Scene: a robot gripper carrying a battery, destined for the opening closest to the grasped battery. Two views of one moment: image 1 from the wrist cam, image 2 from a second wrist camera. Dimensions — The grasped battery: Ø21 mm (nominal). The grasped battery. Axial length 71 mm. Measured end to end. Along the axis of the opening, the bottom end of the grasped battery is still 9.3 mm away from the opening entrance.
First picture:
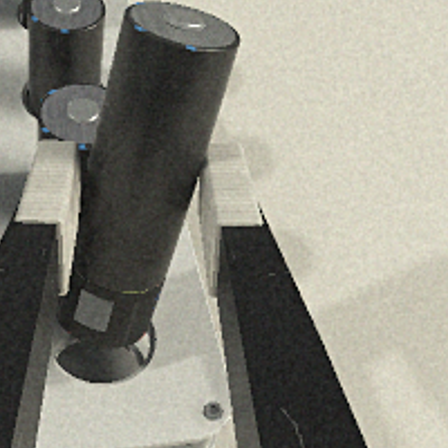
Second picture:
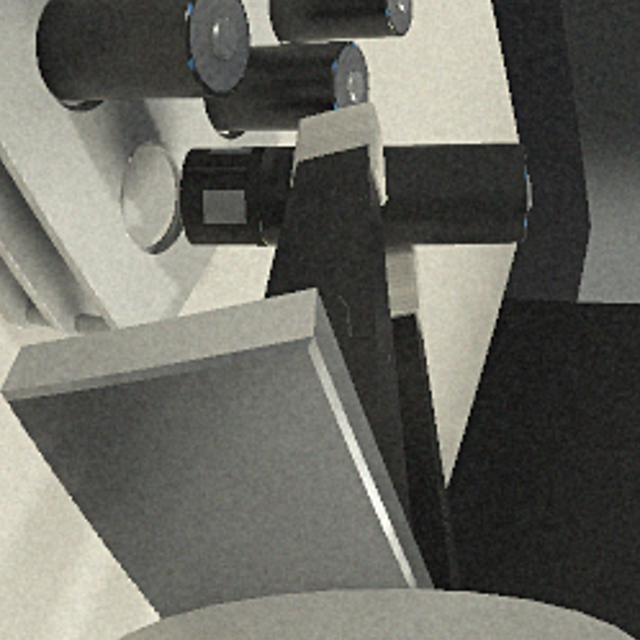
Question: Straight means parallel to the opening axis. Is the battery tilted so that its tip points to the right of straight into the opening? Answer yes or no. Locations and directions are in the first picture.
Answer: no
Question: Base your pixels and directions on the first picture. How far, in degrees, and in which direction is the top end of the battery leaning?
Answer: 8° to the right
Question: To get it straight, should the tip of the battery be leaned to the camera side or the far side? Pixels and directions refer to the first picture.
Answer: Lean it 18° to the far side.
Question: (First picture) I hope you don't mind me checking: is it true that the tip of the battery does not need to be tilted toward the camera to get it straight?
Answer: Yes
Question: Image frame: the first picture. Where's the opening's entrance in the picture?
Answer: [100, 336]
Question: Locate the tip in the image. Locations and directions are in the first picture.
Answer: [101, 314]
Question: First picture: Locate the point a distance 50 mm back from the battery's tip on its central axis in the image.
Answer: [156, 121]
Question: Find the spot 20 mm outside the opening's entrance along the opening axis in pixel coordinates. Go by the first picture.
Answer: [103, 293]
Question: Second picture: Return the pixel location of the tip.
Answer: [192, 196]
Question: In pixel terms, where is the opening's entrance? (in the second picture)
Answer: [156, 196]
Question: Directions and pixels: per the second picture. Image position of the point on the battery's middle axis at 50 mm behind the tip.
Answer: [426, 194]
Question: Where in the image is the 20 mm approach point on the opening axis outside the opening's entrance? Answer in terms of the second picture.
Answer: [232, 200]
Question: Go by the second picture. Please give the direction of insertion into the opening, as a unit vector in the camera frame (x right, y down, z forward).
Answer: [-0.92, 0.01, 0.39]
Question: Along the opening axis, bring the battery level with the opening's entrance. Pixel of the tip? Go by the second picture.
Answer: [158, 194]
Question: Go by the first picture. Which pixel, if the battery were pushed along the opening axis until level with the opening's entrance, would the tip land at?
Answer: [99, 333]
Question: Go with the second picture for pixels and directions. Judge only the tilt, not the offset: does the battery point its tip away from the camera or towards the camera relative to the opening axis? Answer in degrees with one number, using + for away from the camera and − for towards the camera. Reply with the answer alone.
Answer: -19
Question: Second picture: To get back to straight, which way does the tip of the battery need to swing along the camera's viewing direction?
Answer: Away from the camera
